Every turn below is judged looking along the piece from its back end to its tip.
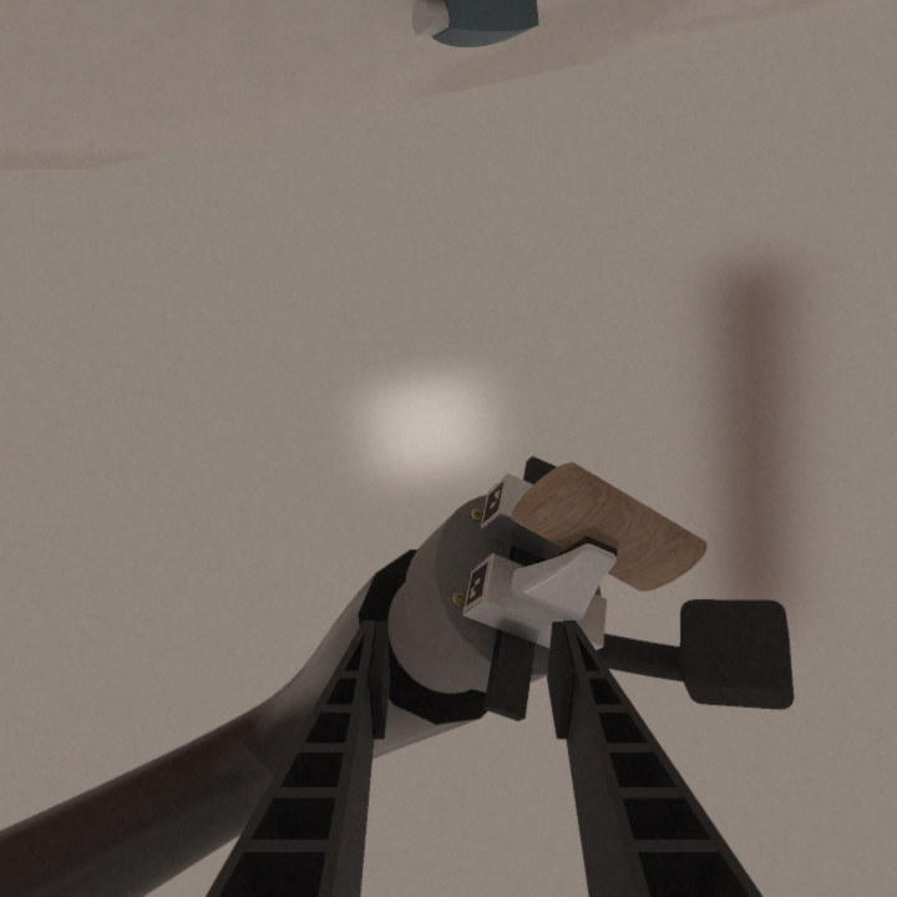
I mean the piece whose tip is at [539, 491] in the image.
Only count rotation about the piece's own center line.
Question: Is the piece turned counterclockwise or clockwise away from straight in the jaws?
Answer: Clockwise
